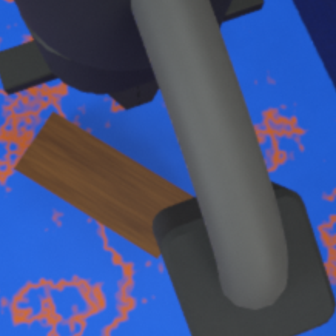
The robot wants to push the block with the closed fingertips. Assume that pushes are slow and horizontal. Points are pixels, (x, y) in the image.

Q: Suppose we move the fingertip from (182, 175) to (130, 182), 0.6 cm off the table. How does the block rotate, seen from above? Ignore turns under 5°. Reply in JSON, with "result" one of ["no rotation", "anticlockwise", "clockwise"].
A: {"result": "clockwise"}
